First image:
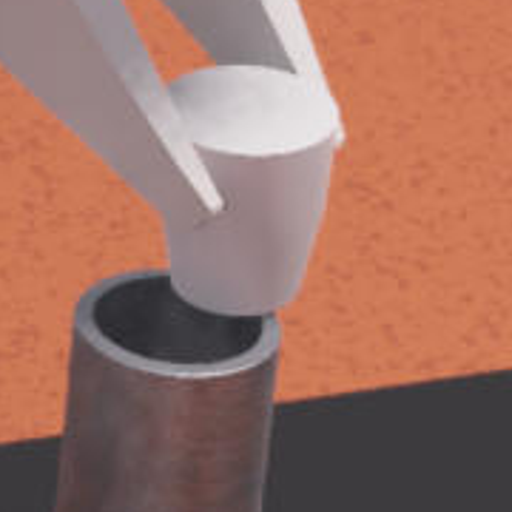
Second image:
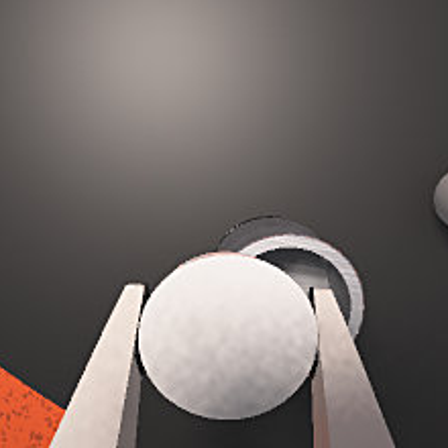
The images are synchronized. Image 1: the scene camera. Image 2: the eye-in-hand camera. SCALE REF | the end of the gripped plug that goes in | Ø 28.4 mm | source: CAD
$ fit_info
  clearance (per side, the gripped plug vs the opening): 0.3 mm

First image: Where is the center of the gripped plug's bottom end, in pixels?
[234, 280]

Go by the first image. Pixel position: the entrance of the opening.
[177, 319]

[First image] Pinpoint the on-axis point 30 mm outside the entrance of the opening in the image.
[193, 163]

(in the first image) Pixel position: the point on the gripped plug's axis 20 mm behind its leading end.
[242, 180]

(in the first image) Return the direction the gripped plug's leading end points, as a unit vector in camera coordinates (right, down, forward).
[-0.01, 0.87, 0.49]

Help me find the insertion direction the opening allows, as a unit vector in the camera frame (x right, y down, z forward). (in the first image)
[-0.04, 0.89, 0.45]

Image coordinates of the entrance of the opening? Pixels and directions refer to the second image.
[287, 308]

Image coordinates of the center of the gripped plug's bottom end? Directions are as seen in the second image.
[221, 306]

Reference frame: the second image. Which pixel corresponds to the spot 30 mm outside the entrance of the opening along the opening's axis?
[302, 336]

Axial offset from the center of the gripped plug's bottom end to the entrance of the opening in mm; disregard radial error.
2.1 mm

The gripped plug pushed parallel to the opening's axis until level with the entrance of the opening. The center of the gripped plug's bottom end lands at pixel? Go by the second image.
[221, 305]

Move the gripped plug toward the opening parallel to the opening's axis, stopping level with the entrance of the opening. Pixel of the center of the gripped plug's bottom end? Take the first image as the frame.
[233, 291]

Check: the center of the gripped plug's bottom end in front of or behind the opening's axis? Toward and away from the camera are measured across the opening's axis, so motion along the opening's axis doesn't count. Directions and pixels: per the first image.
behind

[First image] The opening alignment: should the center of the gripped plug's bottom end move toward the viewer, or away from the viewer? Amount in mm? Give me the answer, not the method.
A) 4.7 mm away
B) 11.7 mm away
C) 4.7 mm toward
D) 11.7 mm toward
D

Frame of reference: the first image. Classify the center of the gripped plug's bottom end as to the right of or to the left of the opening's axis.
right

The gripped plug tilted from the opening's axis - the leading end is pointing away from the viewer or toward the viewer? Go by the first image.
away

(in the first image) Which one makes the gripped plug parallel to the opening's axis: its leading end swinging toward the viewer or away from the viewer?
toward

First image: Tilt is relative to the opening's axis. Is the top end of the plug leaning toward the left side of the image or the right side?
Left side

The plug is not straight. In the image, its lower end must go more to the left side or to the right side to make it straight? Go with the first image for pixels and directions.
left

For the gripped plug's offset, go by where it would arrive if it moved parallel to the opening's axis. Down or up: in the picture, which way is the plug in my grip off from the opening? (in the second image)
up
